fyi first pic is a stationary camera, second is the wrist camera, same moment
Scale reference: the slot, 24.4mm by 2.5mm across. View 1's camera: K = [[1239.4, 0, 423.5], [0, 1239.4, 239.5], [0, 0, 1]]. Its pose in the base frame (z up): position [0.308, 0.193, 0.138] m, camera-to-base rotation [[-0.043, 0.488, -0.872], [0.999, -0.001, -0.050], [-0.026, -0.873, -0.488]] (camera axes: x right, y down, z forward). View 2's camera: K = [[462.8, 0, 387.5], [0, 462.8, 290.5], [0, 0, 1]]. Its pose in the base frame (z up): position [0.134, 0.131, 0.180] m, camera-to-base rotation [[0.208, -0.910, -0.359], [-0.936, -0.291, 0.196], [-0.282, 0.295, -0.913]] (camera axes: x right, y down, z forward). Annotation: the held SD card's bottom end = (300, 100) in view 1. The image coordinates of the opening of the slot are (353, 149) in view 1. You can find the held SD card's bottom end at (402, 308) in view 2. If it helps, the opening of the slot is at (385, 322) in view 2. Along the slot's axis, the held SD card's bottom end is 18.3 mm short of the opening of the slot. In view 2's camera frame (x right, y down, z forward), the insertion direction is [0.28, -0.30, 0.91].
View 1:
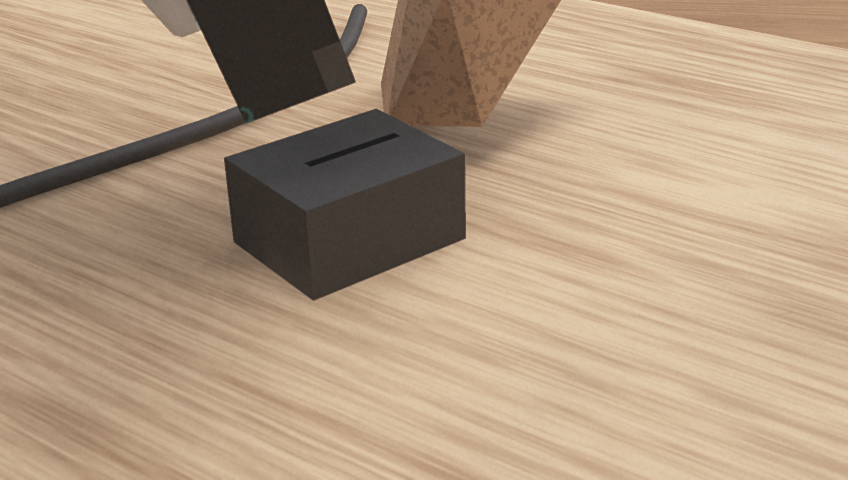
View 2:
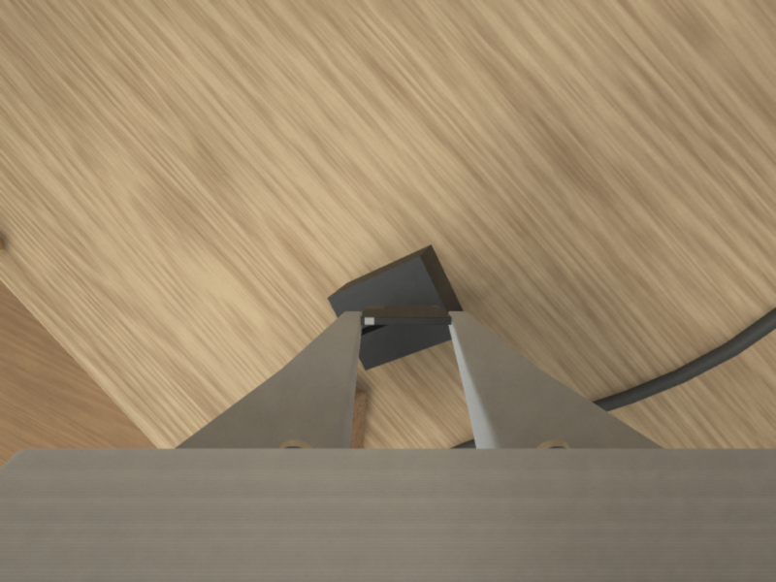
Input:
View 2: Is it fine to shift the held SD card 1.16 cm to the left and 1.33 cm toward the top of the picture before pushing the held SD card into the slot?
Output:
No. That move goes the wrong way. Tilt the held SD card's tail end 15.9° to the left and 14.3° toward the bottom of the picture, pivoting on its leading end. Turn it 25.6° anticlockwise, as seen from its tail end. Shift the held SD card 1.16 cm to the left and 1.33 cm toward the bottom of the picture. Then guide it straight in.
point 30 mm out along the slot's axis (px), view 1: (345, 19)
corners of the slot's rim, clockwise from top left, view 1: (303, 163), (394, 132), (400, 136), (310, 166)
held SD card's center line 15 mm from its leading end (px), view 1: (275, 43)
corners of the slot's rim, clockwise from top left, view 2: (357, 330), (411, 308), (414, 314), (360, 336)
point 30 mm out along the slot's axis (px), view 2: (358, 355)
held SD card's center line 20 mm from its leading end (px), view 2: (404, 315)
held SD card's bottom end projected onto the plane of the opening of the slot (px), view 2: (415, 292)
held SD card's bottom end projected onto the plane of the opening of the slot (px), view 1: (306, 180)

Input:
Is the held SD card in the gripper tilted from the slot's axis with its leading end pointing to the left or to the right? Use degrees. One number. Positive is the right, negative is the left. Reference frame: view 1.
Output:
14.7

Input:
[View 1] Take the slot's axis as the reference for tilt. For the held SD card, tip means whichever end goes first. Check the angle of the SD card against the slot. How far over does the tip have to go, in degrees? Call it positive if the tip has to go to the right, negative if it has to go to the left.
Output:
-14.7°
